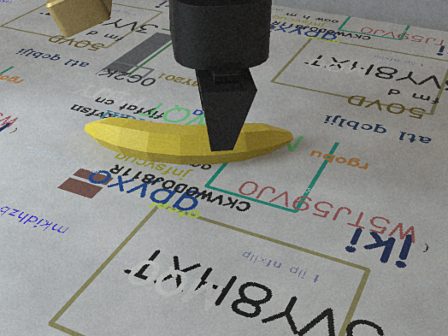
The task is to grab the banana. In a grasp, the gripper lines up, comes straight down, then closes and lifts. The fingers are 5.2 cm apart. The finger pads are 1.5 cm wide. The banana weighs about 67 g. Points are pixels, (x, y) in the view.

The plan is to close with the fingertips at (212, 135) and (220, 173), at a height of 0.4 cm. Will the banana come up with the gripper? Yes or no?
Yes
